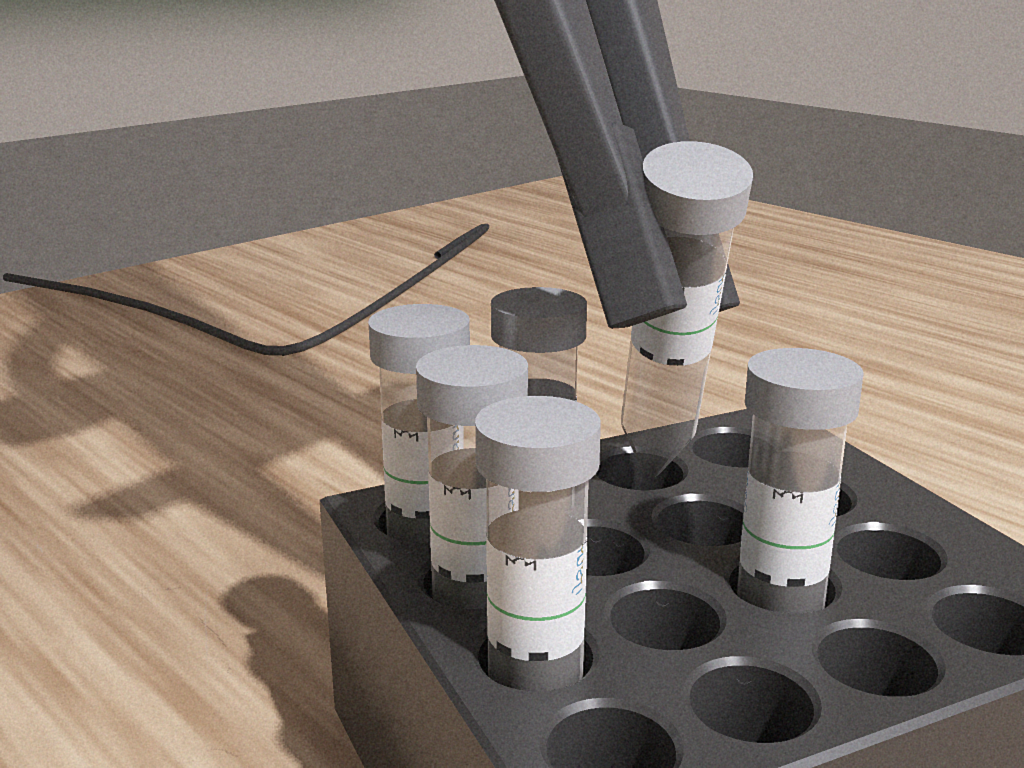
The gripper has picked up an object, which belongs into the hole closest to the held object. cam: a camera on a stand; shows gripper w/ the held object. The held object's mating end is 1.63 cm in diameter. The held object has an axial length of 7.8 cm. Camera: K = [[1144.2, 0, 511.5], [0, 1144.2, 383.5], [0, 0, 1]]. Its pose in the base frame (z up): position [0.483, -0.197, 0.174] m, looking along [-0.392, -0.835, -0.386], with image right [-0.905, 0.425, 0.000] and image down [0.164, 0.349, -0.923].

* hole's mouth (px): (639, 467)
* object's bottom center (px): (651, 470)
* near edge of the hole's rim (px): (638, 487)
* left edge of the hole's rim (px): (596, 465)
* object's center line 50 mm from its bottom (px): (678, 292)
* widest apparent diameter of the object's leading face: 18 px
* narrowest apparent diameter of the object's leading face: 13 px
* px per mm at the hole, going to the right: 4.4
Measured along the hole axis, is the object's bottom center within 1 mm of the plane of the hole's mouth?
yes
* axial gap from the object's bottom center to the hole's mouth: 0.8 mm
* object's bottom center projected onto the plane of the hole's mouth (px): (651, 473)
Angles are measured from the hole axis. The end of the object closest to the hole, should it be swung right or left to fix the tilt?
It should be swung right.
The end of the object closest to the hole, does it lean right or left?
It leans left.
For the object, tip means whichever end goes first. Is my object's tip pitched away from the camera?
Yes.
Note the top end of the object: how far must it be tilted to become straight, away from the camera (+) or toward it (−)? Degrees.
19°
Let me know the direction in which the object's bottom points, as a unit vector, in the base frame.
[-0.12, -0.31, -0.94]
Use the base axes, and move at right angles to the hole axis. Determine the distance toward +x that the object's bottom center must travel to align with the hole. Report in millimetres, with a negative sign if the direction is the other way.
+0.8
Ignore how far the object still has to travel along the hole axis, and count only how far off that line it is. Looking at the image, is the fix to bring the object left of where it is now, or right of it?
The fix is to bring it left.
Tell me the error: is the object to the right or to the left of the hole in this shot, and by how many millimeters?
To the right, 2.6 millimeters
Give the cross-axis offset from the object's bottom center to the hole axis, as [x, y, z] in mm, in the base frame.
[0.8, -3.6, 0.0]
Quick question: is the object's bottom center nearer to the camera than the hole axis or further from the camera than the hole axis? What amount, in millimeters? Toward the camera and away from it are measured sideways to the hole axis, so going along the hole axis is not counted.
nearer, 2.7 mm
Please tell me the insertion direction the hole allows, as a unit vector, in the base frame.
[0.00, 0.00, -1.00]
